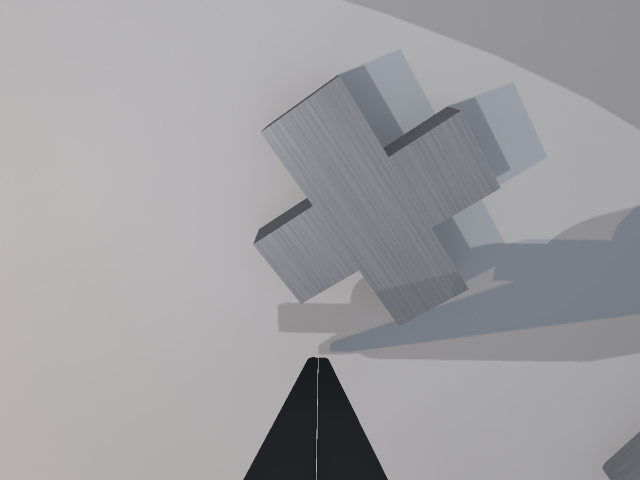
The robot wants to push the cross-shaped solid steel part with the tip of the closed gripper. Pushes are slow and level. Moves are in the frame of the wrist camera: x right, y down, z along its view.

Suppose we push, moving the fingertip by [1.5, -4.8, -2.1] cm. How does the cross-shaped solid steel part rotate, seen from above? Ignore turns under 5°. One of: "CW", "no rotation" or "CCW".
no rotation

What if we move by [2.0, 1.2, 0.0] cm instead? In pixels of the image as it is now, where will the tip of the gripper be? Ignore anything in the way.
[373, 393]

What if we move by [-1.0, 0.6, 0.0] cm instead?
[289, 376]

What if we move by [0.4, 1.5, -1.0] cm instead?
[328, 414]
